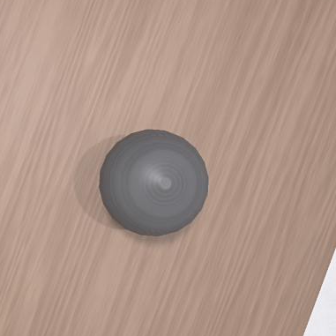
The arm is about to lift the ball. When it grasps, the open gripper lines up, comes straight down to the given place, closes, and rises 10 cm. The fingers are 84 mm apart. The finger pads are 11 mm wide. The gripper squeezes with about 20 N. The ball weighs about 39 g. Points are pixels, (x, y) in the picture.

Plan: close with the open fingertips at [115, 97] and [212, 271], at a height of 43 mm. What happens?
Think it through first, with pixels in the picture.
Way in: clear.
The fingers overlap it by 7 mm from their tips.
They meet a corner or a slope.
That's too steep for friction to hold.
Answer: It slips out of the fingers as they lift.
